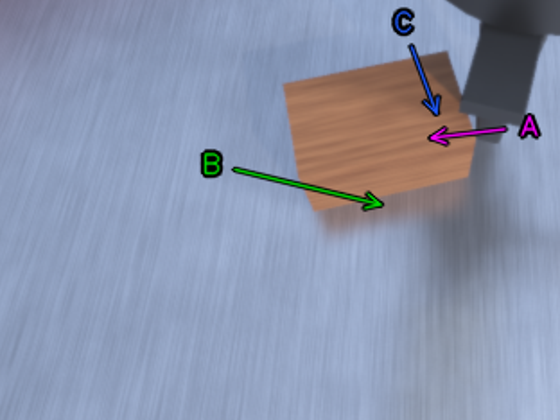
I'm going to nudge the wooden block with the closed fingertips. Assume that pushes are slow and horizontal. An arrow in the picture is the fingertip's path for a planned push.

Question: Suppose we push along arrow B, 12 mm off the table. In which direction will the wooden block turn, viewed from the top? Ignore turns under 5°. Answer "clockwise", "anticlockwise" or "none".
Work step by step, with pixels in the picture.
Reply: The push goes from (234, 169) to (380, 204).
In the picture, it goes mostly right.
The center of mass is at (379, 132). Projected to the push's height, it's at (380, 140).
The push's line passes below the center of mass.
Pushing right, below the center of mass, turns it counterclockwise.
Answer: anticlockwise
